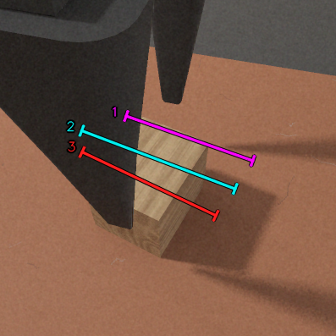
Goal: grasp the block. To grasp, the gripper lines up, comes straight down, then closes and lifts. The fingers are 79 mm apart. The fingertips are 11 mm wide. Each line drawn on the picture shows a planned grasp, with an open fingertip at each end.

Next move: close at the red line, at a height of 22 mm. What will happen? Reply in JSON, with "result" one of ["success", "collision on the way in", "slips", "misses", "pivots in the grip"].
{"result": "success"}
